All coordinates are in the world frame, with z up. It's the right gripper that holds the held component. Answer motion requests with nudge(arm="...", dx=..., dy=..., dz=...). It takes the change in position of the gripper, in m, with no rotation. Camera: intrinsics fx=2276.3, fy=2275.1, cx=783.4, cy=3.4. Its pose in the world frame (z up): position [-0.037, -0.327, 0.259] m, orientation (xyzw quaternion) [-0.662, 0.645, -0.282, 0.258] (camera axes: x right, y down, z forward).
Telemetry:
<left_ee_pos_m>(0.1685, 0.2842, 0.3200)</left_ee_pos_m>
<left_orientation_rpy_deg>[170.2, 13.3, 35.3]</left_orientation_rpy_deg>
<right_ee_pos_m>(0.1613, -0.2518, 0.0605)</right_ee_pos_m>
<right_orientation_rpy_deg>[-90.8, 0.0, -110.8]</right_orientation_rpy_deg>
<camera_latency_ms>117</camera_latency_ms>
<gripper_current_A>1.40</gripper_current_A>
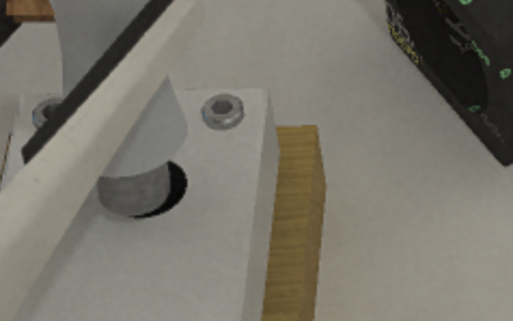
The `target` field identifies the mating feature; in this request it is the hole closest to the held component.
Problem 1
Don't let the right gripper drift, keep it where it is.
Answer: nudge(arm="right", dx=0.0000, dy=0.0000, dz=0.0000)

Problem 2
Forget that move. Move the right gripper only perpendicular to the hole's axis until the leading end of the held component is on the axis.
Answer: nudge(arm="right", dx=0.0026, dy=-0.0007, dz=0.0000)
